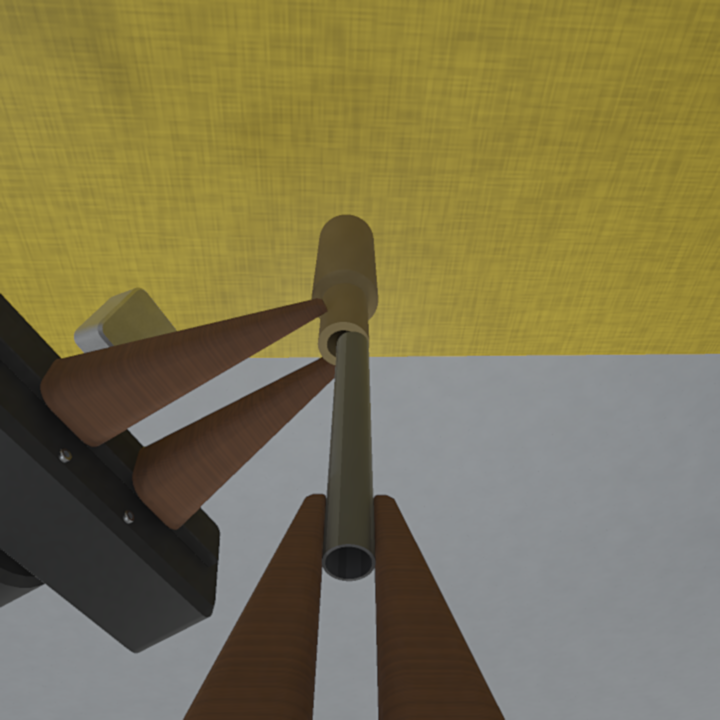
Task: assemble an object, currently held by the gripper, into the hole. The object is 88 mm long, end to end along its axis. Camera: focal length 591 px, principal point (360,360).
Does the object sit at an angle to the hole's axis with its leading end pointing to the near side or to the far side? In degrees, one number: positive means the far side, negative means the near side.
2.4
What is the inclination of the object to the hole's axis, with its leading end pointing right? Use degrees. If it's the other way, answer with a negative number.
0.5
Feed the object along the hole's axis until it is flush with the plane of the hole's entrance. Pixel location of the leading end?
(352,325)
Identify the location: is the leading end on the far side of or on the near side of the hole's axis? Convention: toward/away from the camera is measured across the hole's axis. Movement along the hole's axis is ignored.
near side
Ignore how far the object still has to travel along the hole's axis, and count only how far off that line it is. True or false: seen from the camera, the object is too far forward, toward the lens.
True
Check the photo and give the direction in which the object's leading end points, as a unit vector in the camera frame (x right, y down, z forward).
[0.00, -0.50, 0.87]
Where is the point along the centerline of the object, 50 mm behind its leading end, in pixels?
(351,441)
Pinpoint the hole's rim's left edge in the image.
(326,344)
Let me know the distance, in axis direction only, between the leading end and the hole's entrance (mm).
14 mm
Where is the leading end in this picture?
(352,345)
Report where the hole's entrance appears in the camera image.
(343,344)
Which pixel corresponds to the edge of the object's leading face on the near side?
(353,331)
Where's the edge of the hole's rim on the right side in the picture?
(360,345)
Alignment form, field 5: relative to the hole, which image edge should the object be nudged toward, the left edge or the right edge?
Left edge
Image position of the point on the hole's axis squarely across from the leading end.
(343,366)
